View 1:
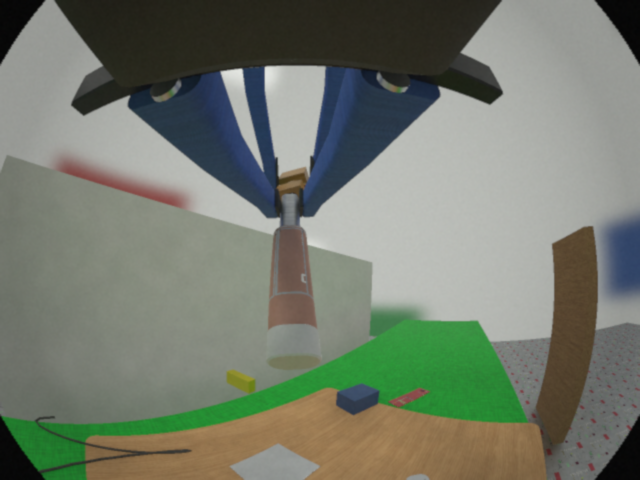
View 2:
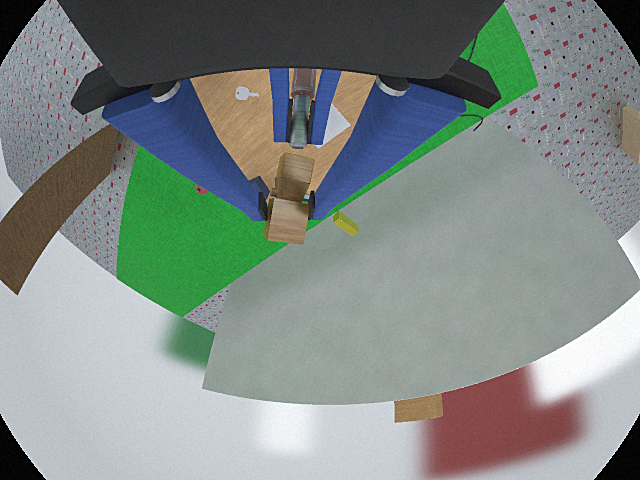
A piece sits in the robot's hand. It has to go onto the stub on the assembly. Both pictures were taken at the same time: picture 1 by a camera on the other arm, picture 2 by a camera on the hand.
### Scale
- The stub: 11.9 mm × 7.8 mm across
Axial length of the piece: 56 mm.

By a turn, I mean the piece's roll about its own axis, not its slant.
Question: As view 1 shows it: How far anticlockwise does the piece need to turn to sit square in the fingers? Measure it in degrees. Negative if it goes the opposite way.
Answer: -14
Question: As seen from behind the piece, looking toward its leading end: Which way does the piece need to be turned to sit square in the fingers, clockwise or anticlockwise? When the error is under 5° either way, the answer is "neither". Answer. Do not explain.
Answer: Anticlockwise
